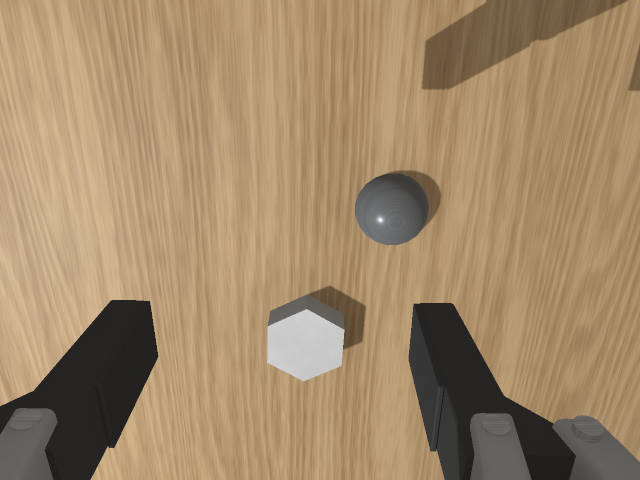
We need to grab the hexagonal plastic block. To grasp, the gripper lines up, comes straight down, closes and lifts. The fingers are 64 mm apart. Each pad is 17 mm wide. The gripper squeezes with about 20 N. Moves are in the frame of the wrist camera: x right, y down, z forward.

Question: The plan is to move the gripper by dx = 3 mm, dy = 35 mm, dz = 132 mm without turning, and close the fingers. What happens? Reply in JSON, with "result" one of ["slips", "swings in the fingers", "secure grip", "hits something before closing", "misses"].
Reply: {"result": "secure grip"}
